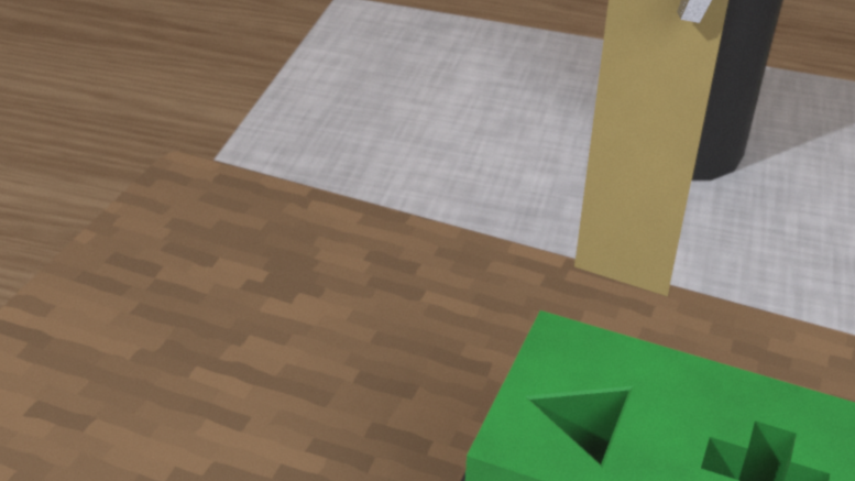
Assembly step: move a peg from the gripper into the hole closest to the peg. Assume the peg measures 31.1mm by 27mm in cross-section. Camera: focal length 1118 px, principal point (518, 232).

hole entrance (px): (586, 415)
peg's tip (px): (629, 264)
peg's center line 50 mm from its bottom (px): (651, 136)
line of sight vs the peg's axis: 50 deg
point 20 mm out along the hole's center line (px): (592, 377)
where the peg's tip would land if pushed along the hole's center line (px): (602, 420)

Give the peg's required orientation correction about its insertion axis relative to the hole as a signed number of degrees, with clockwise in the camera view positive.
27°

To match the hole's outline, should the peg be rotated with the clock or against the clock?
with

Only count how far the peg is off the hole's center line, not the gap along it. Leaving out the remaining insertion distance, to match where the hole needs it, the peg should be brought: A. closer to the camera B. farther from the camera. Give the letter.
B

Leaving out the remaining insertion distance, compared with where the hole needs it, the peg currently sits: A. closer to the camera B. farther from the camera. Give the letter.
A

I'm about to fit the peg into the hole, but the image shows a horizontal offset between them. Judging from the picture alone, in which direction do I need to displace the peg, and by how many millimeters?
Left, 6 mm.

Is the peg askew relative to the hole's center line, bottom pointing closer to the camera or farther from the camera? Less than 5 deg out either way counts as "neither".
neither
